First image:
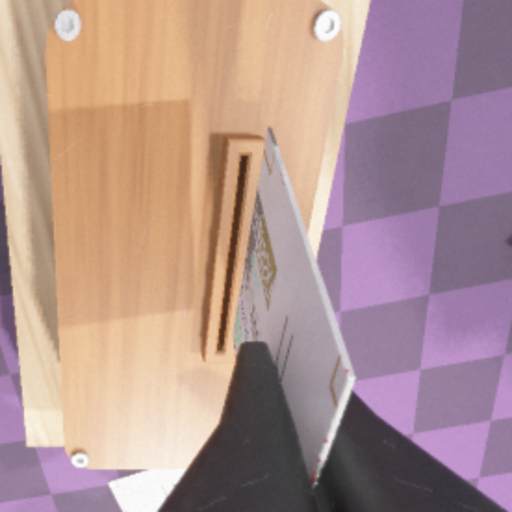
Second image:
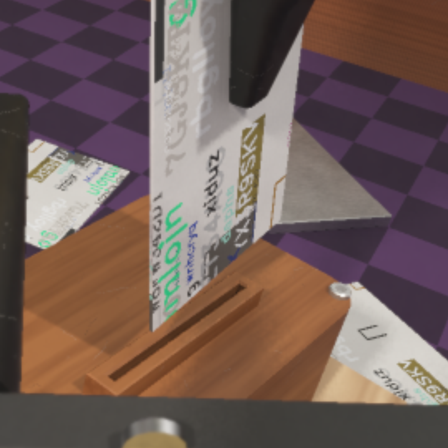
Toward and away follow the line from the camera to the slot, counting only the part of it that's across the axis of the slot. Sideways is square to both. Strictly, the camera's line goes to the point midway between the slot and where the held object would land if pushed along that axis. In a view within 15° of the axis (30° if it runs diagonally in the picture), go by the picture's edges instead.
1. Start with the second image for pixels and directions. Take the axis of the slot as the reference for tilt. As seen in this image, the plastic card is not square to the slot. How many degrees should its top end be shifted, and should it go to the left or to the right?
9.2 degrees, to the right

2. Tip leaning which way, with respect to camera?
Away from the camera.

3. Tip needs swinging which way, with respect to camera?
Toward the camera.

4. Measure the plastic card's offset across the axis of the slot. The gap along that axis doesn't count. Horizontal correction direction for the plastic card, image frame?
left

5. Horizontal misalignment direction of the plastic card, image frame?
right

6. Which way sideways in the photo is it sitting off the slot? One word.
right

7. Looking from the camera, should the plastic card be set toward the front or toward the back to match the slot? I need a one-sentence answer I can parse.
It should be set toward the front.
